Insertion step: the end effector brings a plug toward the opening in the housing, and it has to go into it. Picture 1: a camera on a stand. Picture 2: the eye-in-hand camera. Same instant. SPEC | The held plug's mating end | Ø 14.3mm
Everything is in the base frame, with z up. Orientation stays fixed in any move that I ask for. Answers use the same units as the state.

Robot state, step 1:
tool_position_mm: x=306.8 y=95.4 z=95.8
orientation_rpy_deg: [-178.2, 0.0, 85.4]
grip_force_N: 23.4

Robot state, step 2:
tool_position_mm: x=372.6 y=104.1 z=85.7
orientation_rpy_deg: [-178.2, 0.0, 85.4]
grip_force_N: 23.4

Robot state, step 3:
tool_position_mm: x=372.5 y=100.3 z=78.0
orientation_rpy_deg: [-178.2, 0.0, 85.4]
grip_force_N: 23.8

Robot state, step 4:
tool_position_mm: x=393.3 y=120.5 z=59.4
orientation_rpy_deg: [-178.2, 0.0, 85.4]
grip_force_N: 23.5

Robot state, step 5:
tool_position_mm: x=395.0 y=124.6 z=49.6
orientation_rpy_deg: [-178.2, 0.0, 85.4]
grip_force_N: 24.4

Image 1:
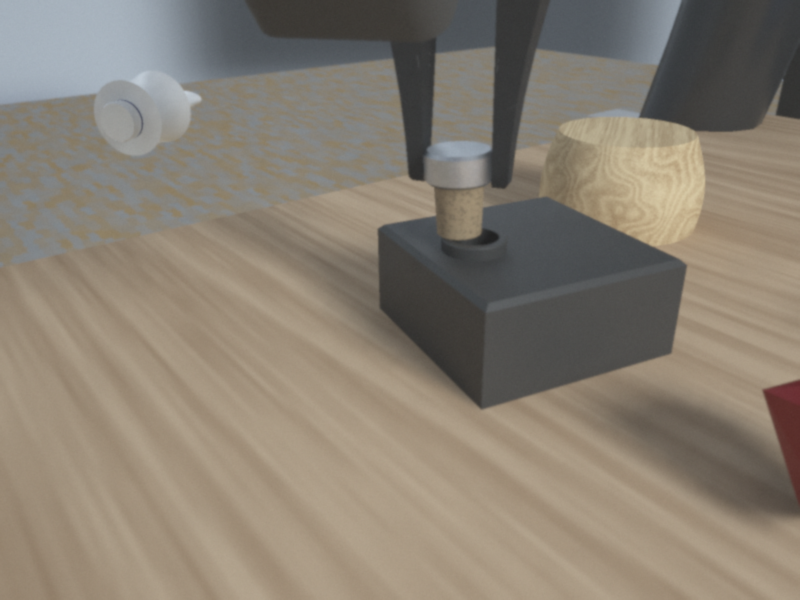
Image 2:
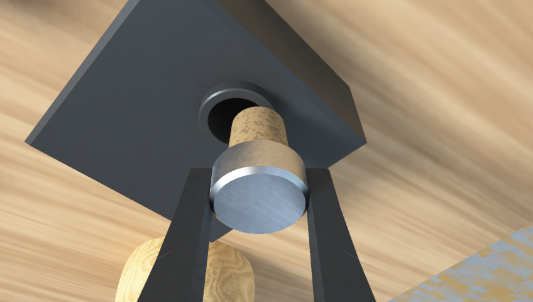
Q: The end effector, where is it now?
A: x=395.0 y=124.6 z=49.6
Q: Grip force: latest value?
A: 24.4 N
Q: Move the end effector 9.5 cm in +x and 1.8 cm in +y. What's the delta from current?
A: x=95.0 y=18.0 z=0.0
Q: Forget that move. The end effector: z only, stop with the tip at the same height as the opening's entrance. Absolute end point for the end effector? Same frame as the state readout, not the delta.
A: x=395.0 y=124.6 z=49.3
